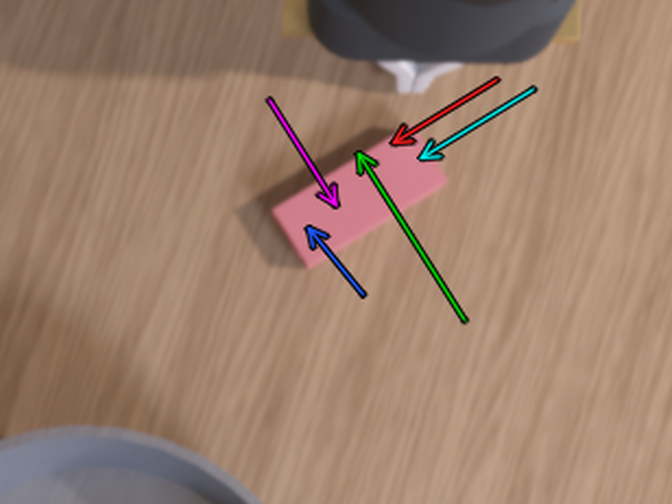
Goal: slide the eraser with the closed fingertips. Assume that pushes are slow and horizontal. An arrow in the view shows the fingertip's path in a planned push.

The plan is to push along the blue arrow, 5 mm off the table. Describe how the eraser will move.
It slides, and turns clockwise by about 35° (seen from above).
